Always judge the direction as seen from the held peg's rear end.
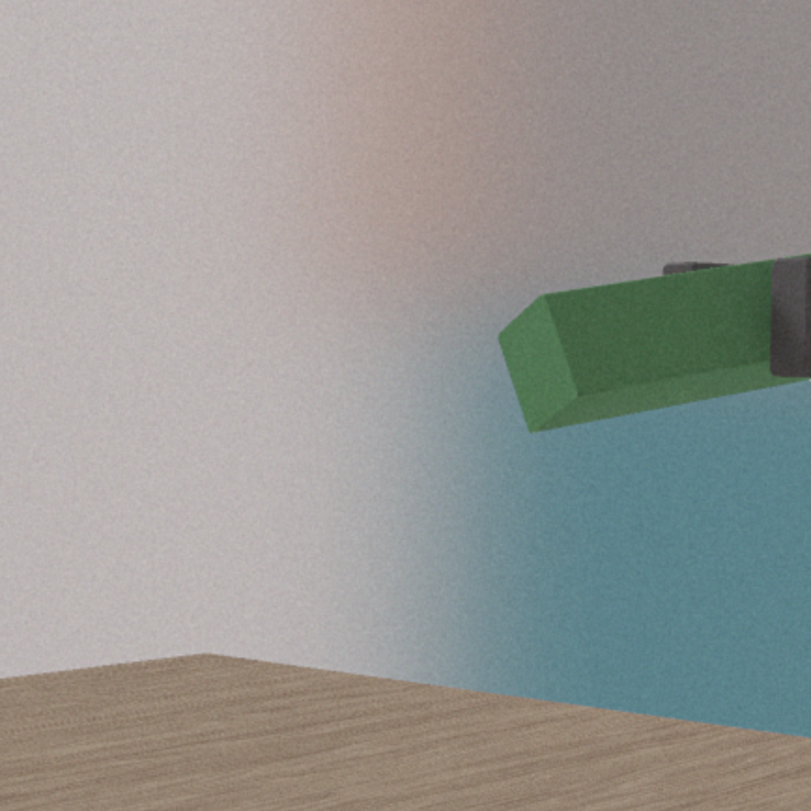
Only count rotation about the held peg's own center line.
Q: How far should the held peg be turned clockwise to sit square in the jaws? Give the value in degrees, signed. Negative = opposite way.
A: -23
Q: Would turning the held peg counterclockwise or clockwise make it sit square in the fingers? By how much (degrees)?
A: Counterclockwise, 23°
